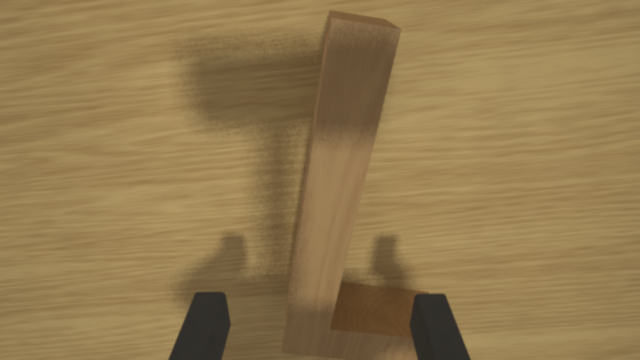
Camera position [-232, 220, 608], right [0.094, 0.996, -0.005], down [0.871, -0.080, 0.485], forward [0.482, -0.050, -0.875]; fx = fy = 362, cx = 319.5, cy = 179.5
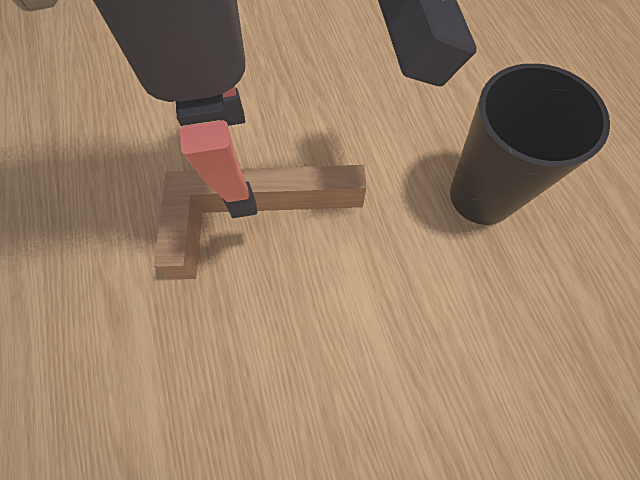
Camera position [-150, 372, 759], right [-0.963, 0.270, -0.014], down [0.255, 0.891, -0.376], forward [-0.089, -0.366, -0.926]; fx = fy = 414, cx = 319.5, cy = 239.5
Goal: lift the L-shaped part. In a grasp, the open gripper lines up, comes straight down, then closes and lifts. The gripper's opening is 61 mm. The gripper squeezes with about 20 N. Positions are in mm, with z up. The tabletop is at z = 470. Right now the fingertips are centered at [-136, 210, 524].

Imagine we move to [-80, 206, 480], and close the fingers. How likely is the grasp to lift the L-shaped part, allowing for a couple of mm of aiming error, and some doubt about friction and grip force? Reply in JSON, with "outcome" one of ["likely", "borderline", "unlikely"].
{"outcome": "unlikely"}

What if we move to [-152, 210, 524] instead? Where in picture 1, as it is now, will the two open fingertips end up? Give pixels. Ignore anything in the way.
[217, 273] and [412, 274]

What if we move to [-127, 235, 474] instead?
[309, 232] and [441, 233]

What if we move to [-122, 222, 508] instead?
[275, 298] and [432, 299]

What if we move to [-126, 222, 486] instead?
[281, 254] and [420, 255]

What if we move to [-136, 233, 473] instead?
[303, 217] and [438, 218]

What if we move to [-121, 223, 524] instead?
[274, 336] and [448, 337]
